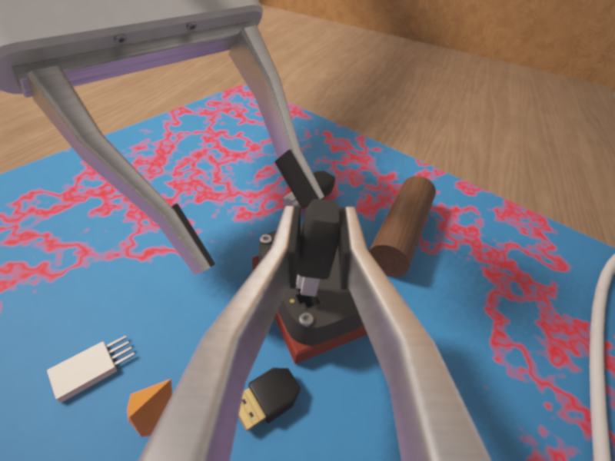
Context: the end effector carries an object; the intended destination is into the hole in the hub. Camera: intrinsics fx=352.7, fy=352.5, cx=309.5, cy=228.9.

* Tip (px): (308, 285)
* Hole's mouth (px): (308, 295)
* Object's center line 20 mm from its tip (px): (315, 255)
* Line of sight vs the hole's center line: 35°
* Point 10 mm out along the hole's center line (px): (310, 283)
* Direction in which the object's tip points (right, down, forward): [-0.14, 0.73, 0.67]
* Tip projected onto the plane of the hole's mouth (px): (307, 295)
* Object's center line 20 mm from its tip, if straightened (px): (313, 256)
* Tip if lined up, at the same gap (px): (310, 286)
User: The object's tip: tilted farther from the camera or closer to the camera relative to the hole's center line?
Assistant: Closer
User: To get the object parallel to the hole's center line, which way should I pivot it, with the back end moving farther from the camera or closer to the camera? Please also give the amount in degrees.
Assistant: 2° closer
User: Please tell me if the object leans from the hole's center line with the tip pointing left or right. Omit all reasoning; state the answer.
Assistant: Left
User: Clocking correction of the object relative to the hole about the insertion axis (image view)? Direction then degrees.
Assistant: CCW 28 deg
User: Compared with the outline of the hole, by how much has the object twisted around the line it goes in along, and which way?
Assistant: Clockwise, 28°.
